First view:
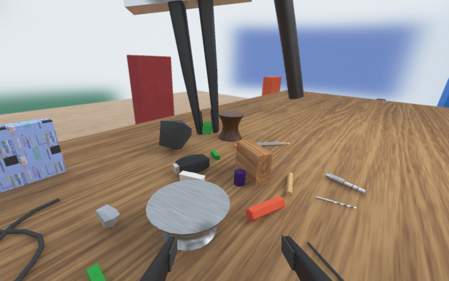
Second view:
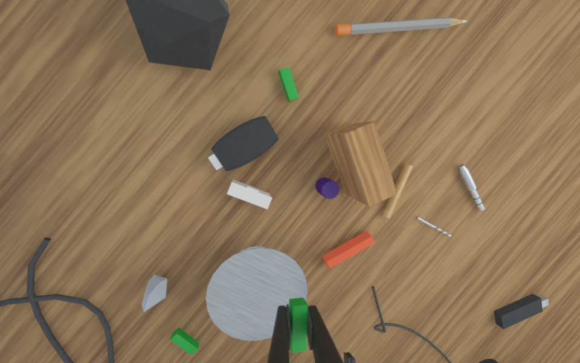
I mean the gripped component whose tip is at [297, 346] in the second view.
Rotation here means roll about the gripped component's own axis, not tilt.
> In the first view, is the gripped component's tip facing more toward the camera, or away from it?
Toward
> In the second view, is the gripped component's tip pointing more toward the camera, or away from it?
Away
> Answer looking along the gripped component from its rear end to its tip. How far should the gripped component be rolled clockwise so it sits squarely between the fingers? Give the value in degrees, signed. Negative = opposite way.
12
